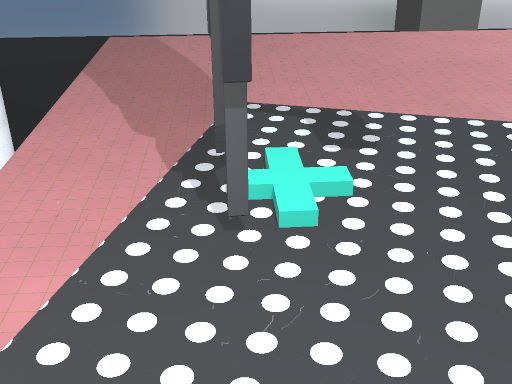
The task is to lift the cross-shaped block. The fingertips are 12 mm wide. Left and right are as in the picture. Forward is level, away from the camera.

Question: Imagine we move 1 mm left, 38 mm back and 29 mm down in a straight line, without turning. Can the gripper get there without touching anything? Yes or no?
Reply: No
